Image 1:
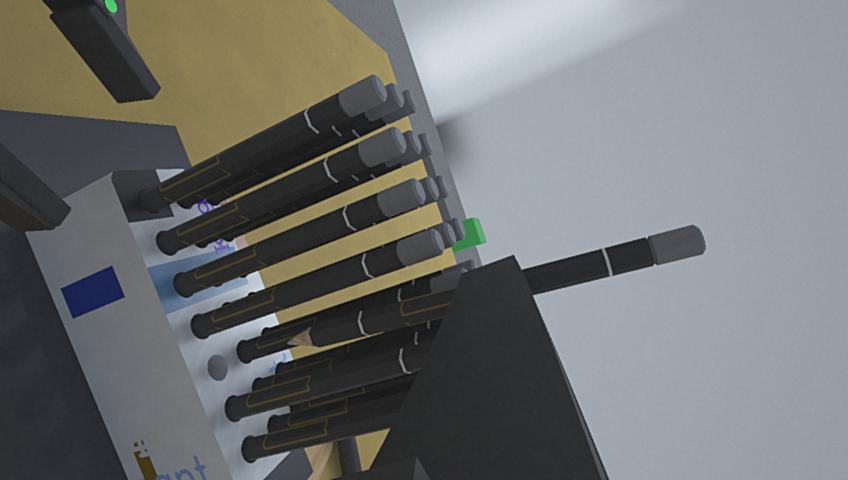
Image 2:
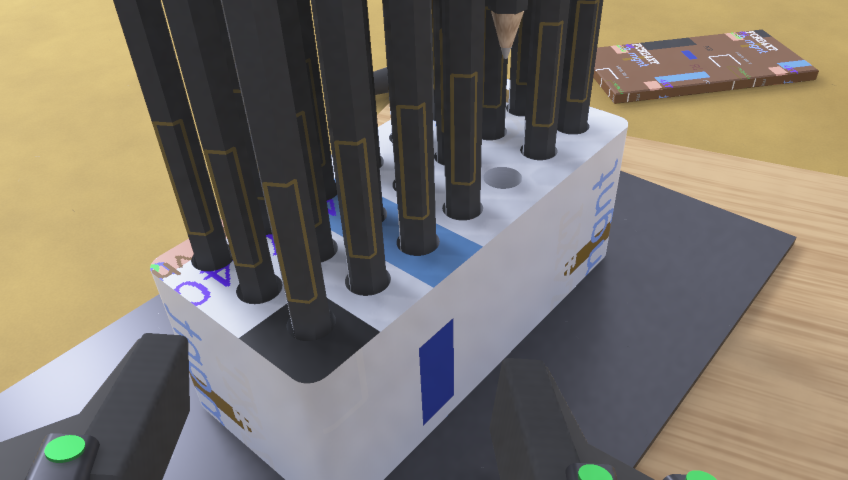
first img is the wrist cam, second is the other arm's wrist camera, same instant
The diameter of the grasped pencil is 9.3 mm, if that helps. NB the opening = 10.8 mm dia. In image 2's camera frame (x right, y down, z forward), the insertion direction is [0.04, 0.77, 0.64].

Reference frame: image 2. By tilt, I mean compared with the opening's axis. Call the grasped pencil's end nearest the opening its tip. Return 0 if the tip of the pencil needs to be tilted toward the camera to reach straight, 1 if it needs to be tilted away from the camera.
1
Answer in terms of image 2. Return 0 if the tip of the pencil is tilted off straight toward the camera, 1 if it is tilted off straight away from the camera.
0
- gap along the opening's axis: 35.5 mm
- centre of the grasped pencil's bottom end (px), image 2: [505, 58]
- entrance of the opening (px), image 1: [217, 367]
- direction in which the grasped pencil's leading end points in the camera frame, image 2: [0.03, 0.82, 0.58]
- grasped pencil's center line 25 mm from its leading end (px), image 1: [346, 328]
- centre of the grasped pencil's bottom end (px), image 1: [288, 342]
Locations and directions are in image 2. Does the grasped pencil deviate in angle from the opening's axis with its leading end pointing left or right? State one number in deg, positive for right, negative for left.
0
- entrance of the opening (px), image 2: [502, 177]
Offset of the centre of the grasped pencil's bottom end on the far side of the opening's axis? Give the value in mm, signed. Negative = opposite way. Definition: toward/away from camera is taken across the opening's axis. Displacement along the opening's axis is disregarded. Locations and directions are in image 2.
-0.5
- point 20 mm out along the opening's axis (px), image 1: [256, 355]
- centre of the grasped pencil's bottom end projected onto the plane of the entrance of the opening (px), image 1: [217, 365]
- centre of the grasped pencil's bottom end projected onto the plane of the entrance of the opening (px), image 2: [500, 178]
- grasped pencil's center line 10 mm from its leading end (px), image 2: [507, 17]
